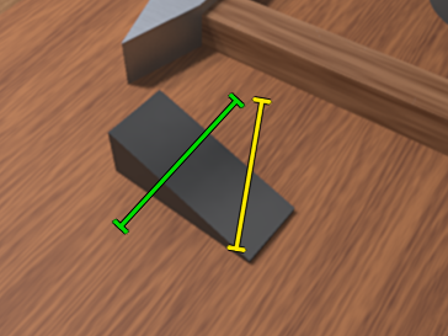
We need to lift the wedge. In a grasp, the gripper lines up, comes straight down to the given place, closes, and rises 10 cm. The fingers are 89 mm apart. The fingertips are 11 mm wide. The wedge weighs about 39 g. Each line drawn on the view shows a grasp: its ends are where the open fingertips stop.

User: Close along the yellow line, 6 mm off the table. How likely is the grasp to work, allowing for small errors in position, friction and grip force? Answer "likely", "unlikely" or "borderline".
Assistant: unlikely
